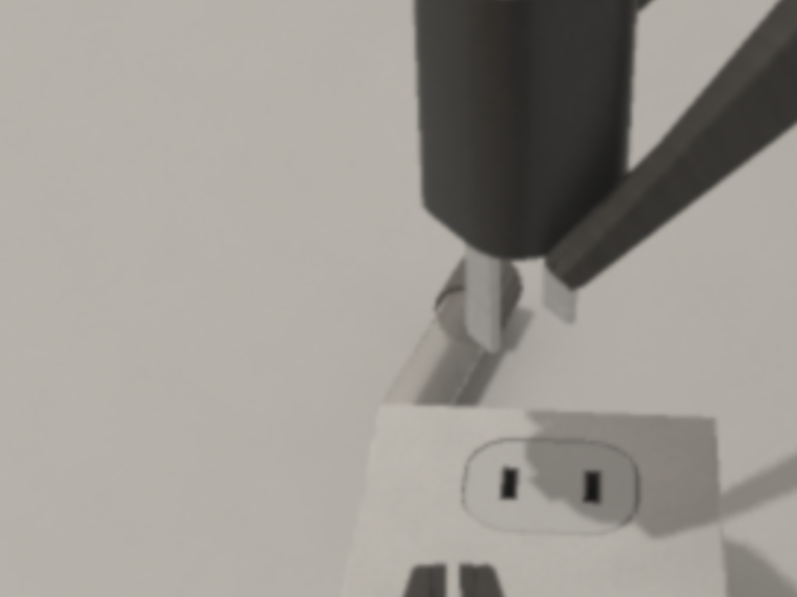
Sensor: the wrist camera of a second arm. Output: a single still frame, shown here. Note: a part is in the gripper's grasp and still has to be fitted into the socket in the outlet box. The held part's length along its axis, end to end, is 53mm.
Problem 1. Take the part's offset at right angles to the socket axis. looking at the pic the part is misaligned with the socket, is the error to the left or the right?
to the left
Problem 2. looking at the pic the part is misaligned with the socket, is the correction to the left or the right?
to the right
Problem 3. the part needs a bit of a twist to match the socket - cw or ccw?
cw
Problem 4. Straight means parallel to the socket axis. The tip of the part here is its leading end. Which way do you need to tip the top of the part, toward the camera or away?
toward
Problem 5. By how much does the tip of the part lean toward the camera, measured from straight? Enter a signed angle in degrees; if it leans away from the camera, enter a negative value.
3.6°
